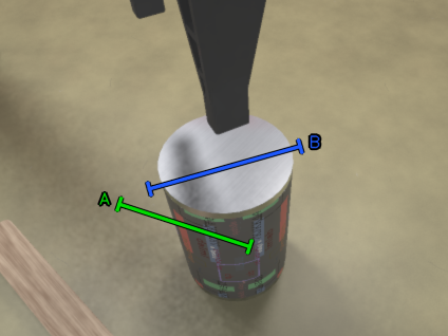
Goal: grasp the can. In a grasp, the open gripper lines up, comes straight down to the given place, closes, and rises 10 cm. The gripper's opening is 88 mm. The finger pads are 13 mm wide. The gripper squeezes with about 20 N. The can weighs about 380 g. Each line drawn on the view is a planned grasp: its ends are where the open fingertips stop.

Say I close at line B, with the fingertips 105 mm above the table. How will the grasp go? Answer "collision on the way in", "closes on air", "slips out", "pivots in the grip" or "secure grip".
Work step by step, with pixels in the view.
Open fingertips: (149, 188) and (300, 146)
Way in: clear.
The fingers overlap it by 5 mm from their tips.
Width at the pads: 73 mm
Once gripped, the pads press on it head-on.
Weight: about 380 g
Center of mass: (232, 215), 2 mm horizontally from the middle of where it's gripped
The pads can hold that.
Answer: secure grip
